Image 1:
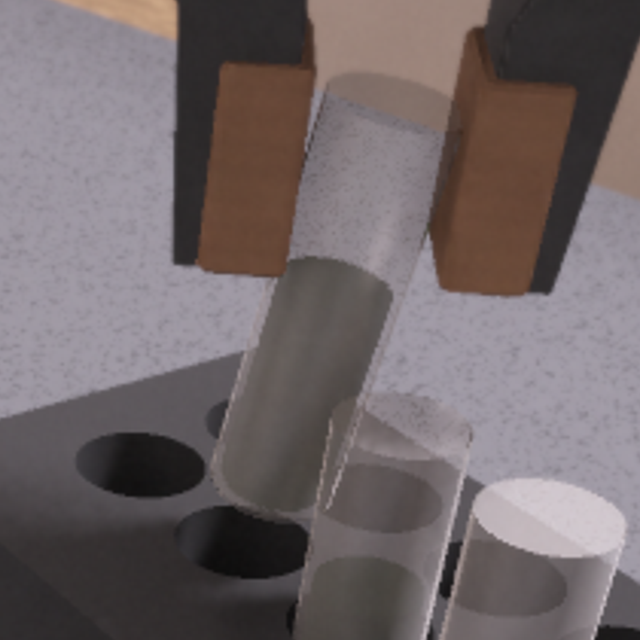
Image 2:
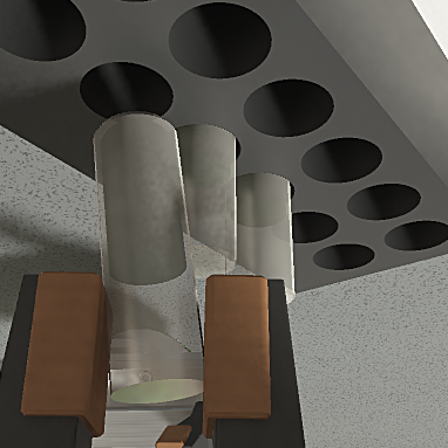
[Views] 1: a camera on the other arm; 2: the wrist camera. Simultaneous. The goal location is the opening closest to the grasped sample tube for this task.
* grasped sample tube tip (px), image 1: (268, 490)
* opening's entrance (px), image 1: (243, 541)
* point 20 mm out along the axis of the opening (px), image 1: (270, 371)
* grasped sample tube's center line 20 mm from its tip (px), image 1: (325, 318)
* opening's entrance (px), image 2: (126, 94)
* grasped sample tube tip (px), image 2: (135, 134)
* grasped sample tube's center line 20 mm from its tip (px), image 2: (146, 247)
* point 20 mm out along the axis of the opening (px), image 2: (118, 201)
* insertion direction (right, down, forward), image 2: [0.01, -0.91, 0.41]
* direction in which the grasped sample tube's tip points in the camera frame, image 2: [-0.13, -0.91, 0.38]
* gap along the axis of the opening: 7.0 mm
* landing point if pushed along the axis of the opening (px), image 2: (137, 99)
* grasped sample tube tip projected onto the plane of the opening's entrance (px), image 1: (259, 547)
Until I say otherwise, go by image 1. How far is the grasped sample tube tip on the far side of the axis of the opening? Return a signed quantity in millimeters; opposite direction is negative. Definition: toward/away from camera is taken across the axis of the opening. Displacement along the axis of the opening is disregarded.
-1.0
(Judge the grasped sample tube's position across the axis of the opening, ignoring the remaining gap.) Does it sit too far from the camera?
No.
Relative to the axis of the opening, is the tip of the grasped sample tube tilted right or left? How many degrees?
8 degrees left
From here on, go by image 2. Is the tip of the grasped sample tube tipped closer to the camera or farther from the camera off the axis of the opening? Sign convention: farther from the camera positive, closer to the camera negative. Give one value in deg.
0
